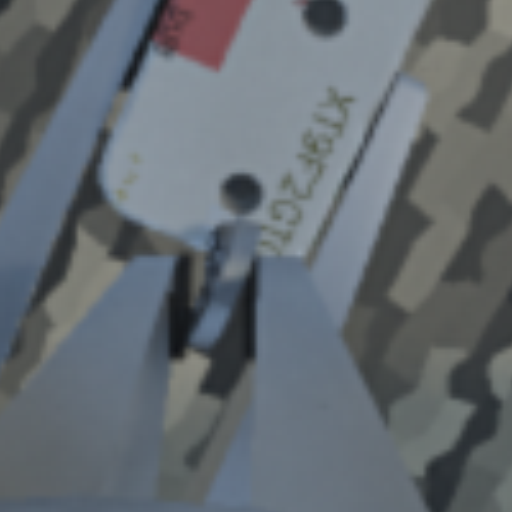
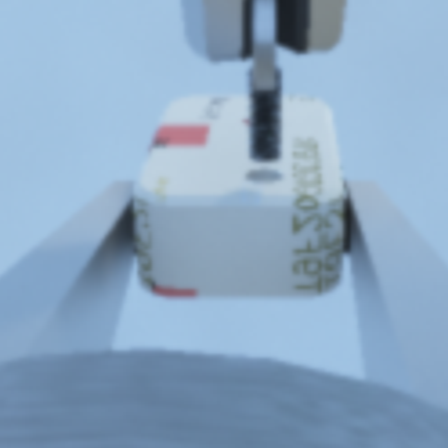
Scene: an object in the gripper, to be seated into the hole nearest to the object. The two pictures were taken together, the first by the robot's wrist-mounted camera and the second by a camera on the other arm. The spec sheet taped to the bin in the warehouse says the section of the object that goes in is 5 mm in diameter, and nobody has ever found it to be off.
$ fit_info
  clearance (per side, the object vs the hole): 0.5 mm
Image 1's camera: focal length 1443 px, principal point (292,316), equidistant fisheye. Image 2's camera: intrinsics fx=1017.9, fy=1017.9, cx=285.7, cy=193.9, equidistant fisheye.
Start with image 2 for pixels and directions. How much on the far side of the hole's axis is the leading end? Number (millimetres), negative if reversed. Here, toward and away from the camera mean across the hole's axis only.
-5.4
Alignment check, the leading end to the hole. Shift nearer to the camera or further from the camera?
further
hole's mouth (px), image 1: (241,194)
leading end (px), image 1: (226,239)
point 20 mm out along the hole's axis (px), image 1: (238,234)
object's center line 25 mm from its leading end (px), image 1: (220,297)
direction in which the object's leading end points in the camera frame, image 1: [-0.02, -0.33, 0.94]
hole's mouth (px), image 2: (263,175)
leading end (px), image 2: (265,157)
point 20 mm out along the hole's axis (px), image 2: (262,46)
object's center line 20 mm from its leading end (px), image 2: (264,22)
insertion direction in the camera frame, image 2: [0.00, 0.94, 0.35]
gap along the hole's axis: 4.6 mm
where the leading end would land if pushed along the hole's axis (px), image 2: (265,187)
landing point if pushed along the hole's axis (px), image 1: (227,230)
